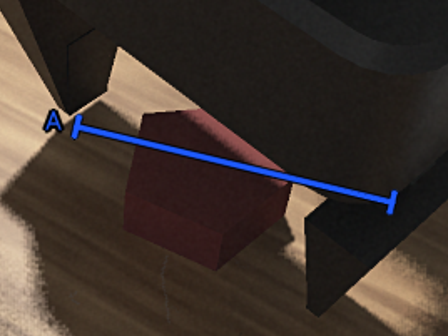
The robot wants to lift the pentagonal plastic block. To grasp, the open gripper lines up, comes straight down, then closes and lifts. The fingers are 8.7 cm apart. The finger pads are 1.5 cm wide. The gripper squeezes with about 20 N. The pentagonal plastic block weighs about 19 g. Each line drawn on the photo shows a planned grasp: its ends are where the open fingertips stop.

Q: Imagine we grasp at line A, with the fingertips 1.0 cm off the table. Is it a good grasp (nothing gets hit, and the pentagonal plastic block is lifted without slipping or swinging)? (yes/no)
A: yes
